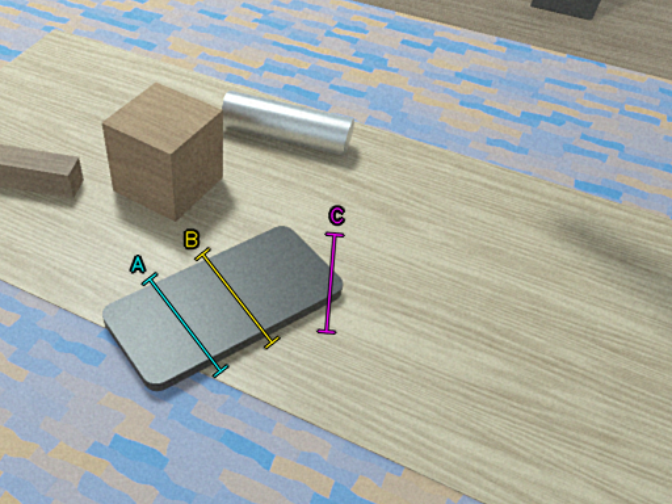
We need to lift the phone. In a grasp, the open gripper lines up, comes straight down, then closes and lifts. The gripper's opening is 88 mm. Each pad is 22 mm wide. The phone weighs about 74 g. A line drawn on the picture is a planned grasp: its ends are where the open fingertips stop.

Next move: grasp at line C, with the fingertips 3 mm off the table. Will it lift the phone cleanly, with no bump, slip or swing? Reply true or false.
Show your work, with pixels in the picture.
Open fingertips: (326, 331) and (334, 234)
Way in: clear.
The fingers overlap it by 6 mm from their tips.
They meet a corner or a slope.
That's too steep for friction to hold.
Answer: false
